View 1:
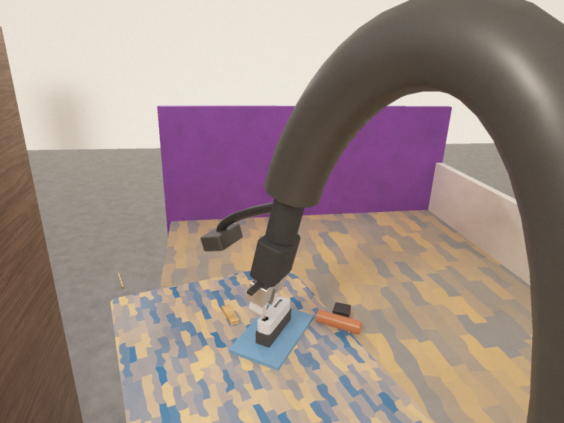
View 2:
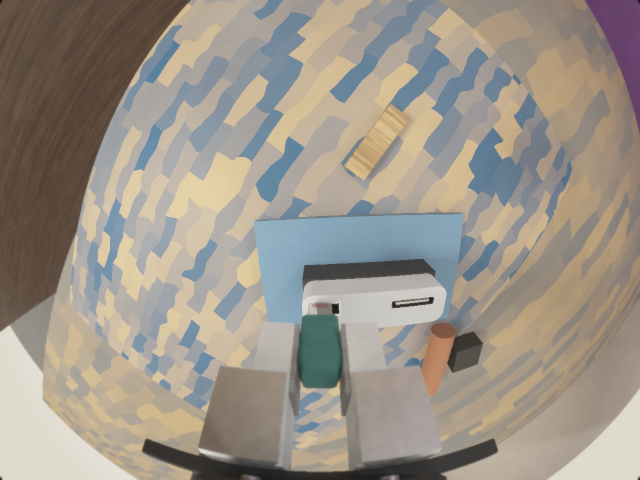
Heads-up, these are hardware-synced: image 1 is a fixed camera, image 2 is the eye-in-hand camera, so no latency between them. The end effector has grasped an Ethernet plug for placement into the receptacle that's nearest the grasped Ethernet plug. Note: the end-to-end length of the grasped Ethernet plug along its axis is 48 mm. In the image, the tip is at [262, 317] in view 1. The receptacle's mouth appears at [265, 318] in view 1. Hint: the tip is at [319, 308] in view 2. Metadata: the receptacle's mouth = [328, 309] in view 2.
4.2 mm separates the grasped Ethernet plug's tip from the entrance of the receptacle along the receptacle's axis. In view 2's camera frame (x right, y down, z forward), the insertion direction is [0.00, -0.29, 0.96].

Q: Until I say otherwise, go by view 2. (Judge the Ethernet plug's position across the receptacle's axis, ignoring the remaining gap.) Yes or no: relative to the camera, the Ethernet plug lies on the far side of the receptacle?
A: No
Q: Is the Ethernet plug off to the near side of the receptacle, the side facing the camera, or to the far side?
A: near
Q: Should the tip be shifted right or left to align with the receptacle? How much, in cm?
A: right, 0.41 cm
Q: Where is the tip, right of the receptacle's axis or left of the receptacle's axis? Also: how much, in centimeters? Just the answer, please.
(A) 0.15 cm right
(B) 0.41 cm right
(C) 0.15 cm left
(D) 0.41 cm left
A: D
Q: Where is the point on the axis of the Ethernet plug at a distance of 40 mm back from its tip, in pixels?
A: [319, 364]
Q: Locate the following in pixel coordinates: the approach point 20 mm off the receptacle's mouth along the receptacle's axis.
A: [329, 332]
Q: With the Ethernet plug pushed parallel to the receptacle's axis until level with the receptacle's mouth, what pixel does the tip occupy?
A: [319, 304]
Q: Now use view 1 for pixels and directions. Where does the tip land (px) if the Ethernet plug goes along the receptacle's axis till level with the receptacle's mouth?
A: [262, 319]
